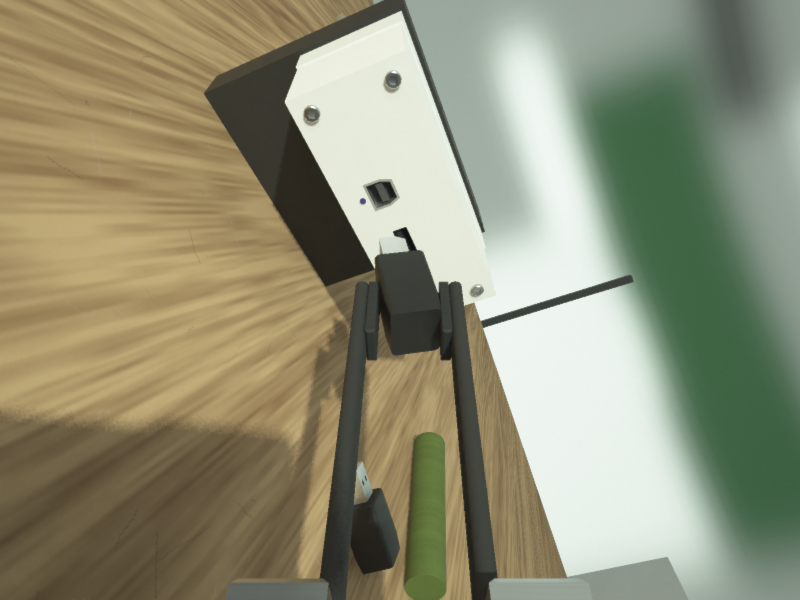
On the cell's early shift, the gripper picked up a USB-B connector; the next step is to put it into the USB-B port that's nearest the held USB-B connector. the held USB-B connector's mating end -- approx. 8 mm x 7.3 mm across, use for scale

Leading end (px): (392, 247)
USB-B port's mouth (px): (382, 193)
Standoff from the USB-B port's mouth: 22.5 mm
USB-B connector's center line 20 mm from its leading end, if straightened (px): (393, 292)
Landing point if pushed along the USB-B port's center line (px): (391, 207)

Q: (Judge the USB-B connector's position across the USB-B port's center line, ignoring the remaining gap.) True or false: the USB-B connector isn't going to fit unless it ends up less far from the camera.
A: True

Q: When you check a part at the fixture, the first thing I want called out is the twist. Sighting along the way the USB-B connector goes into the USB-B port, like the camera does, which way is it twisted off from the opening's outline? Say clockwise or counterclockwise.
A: clockwise

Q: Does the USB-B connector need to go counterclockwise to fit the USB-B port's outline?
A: Yes

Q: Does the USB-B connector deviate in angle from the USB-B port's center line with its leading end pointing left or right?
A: Left

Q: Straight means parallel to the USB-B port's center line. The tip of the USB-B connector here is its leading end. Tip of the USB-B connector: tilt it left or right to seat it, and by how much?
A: Right by 8°
